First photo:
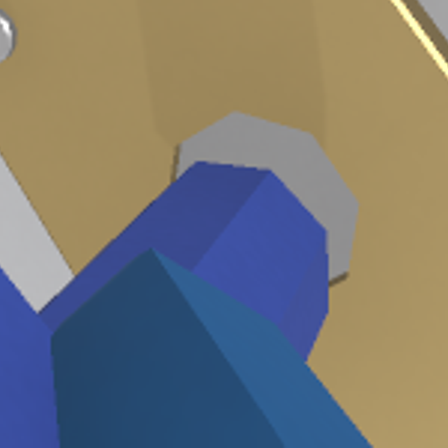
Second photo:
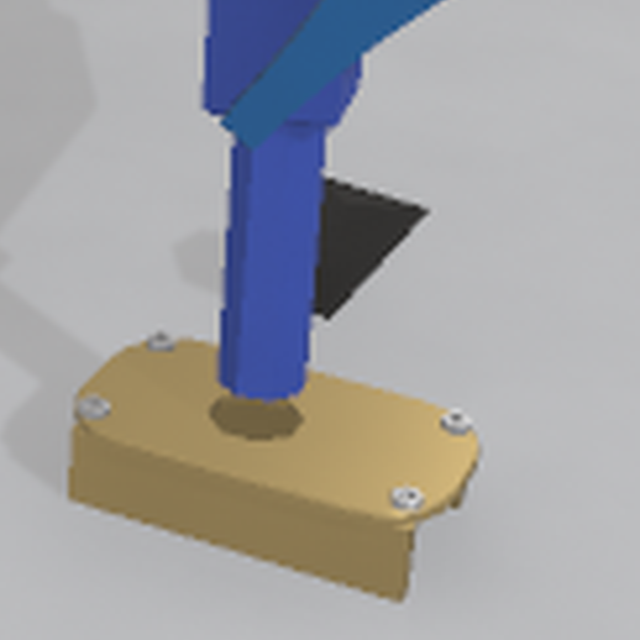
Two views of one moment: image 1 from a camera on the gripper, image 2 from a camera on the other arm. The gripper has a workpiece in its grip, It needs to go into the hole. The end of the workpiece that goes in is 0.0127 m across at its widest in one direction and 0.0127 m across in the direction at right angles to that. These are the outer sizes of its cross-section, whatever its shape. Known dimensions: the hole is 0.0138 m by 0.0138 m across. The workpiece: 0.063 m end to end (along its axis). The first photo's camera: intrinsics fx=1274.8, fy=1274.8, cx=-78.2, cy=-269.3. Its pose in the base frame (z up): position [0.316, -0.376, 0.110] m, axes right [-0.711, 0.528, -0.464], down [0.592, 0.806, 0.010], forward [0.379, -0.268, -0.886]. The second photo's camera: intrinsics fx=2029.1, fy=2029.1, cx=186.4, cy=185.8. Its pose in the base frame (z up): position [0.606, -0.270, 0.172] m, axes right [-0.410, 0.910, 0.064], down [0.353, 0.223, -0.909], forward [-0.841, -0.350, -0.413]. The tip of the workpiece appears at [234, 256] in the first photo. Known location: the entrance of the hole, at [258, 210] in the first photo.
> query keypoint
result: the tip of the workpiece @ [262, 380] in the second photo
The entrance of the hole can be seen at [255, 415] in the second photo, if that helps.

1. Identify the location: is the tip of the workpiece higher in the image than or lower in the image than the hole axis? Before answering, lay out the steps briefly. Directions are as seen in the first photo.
Tip at [234, 256], hole at [258, 210]
Gap along the axis ≈ 6.7 mm
Pushed straight in, it lands at [256, 223]
Its miss has a component of 13.4 px down in the image
Scale that way ≈ 13.28 px/mm
Offset = 13.4 / 13.28 = 1.0 mm
Answer: Lower
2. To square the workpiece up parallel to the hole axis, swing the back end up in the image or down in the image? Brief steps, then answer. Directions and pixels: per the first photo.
Tip at [234, 256]
10 mm back along its center line: [200, 305]
If it were straight, that would be at [195, 316]
The difference has a component of 11.5 px up in the image
At about 15.69 px/mm, that's 11.5 / 15.69 = 0.7 mm
Its back end leans asin(0.7 / 10) = 4° that way, so its tip points down in the image
Answer: Down
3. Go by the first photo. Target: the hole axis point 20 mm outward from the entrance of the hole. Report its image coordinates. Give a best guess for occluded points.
[182, 322]
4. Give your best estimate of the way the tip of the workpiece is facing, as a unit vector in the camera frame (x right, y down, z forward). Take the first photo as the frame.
[0.44, 0.06, 0.90]
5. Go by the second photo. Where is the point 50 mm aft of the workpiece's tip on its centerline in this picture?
[285, 60]
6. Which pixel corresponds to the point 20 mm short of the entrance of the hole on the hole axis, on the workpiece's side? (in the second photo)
[266, 298]
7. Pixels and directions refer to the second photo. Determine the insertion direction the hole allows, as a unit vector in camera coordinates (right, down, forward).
[-0.06, 0.91, 0.41]
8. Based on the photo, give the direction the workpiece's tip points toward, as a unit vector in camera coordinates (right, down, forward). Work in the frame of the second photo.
[-0.05, 0.94, 0.34]
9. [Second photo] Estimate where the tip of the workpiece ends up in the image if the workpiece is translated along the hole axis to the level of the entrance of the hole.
[258, 419]
